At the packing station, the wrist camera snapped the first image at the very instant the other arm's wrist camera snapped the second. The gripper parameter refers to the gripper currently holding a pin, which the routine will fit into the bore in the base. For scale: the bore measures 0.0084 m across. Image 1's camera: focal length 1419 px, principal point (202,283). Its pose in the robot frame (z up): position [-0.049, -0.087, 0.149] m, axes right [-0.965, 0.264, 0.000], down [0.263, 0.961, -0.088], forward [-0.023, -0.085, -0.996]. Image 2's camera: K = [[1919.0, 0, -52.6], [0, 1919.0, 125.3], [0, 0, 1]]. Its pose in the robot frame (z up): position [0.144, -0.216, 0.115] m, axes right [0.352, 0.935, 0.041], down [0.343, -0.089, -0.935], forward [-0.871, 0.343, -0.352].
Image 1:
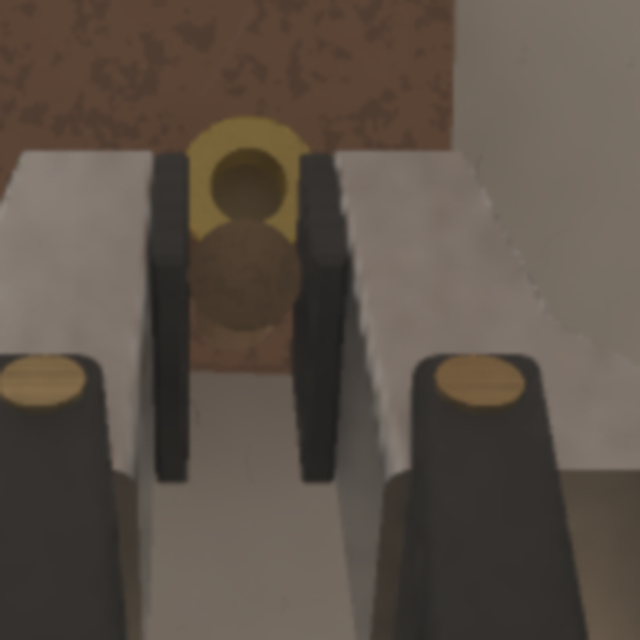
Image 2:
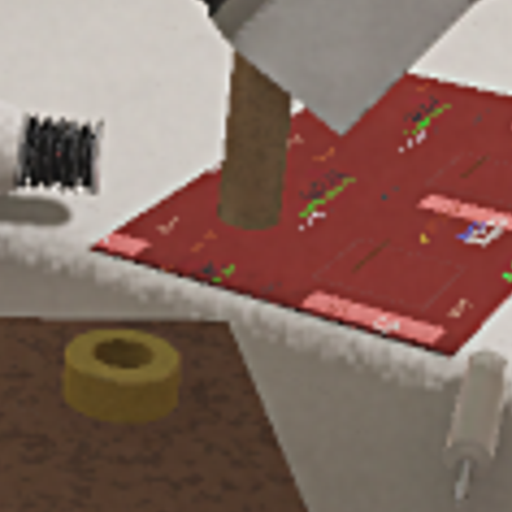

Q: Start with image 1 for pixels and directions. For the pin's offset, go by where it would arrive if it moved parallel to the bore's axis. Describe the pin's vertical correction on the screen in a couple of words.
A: Move it up

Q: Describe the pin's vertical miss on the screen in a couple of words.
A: Too far down
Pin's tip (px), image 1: (235,306)
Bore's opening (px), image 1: (248,185)
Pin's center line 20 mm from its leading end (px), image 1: (240,287)
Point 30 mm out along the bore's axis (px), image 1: (260,131)
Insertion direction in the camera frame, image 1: [0.00, 0.09, 1.00]
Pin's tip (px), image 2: (248,217)
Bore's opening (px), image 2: (123,353)
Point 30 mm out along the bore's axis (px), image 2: (140,143)
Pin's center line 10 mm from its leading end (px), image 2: (255,145)
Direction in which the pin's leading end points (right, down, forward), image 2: [-0.04, 0.93, 0.35]
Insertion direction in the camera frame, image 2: [-0.04, 0.93, 0.35]
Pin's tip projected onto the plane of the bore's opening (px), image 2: (233,359)
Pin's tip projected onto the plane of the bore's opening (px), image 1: (230,320)

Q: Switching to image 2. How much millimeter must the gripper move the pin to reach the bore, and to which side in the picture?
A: 14.6 mm to the left

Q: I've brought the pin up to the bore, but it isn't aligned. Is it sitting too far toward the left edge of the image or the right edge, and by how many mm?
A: The right edge, 14.6 mm
